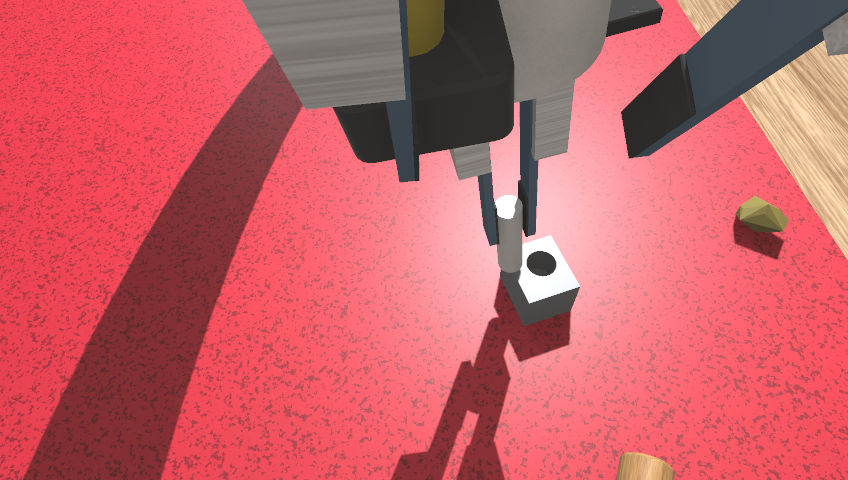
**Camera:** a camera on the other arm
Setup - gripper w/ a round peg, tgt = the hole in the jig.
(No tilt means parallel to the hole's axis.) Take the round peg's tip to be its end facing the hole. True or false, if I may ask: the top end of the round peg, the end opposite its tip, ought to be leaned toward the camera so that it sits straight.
False
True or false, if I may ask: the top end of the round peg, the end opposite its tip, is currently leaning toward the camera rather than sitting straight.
True
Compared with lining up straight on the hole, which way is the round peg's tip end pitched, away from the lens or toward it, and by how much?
Away from the lens, 3°
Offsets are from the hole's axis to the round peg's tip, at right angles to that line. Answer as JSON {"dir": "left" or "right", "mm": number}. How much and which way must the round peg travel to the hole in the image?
{"dir": "right", "mm": 18}
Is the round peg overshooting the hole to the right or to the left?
left
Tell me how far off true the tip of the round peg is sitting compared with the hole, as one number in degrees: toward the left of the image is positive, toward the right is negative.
-5°
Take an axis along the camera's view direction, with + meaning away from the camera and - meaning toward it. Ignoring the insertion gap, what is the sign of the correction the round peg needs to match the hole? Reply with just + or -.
+
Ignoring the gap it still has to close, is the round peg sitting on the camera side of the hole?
Yes
